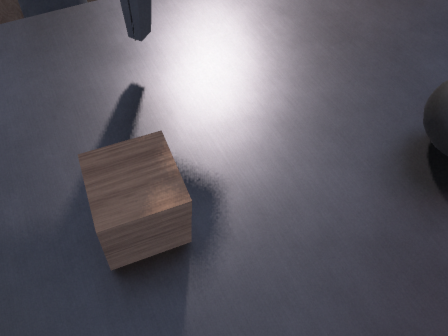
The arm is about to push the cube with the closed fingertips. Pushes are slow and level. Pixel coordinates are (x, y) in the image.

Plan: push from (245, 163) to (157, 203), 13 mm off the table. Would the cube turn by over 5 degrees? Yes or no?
No
